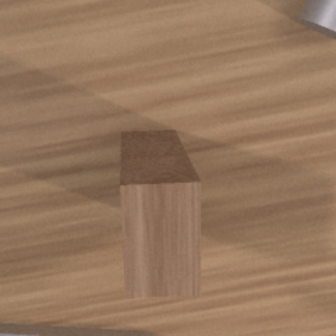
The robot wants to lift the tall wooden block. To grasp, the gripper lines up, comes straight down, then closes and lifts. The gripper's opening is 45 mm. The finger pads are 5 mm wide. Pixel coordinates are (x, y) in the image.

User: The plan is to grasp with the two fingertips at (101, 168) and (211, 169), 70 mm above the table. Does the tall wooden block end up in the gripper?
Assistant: Yes.
